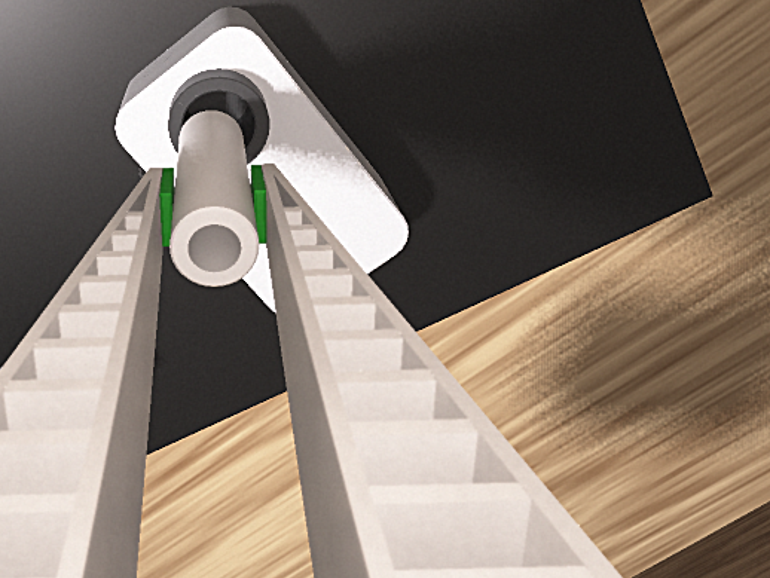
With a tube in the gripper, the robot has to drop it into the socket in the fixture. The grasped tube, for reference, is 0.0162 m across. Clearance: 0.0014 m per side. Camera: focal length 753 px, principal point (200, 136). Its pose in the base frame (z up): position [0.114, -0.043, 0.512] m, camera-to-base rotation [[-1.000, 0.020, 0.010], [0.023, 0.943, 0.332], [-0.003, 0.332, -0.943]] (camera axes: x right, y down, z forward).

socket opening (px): (218, 126)
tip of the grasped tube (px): (211, 141)
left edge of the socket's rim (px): (182, 128)
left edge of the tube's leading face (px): (179, 142)
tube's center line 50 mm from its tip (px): (213, 230)
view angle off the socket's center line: 19°
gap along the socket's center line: 8 mm
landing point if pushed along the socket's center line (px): (210, 130)

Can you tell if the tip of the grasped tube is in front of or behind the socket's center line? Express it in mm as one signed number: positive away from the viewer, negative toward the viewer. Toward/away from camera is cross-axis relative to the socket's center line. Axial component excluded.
1

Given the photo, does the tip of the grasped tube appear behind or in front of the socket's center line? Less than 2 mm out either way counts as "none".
none

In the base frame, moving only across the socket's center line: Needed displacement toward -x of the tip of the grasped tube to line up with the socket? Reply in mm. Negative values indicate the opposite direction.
2

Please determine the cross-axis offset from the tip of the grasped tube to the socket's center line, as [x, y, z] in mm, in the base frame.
[-2.1, -0.9, 0.0]

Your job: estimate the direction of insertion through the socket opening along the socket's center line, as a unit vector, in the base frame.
[0.00, 0.00, -1.00]

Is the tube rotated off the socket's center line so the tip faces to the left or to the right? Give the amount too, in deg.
0°

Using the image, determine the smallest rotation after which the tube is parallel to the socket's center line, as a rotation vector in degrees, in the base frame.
[0, 0, 0]

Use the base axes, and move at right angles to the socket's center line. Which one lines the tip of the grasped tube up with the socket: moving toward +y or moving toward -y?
-y

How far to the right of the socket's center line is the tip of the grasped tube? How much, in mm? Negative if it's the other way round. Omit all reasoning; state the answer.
-2

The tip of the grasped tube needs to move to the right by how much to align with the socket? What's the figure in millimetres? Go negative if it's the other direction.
2
